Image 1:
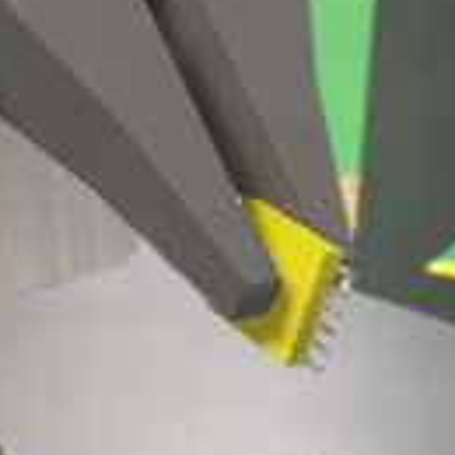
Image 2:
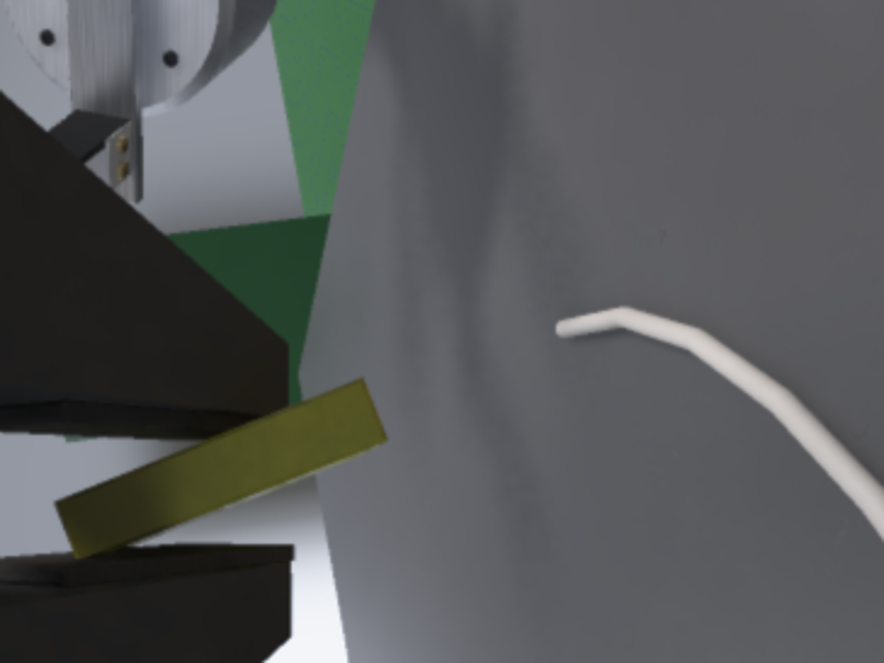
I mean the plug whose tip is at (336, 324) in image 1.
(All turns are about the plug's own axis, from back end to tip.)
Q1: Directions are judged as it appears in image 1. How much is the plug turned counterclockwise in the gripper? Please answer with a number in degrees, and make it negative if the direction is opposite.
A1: -21
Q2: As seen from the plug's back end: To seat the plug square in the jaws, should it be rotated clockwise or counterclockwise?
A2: Clockwise
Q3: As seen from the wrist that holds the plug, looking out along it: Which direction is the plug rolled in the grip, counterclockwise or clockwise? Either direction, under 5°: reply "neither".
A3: Counterclockwise
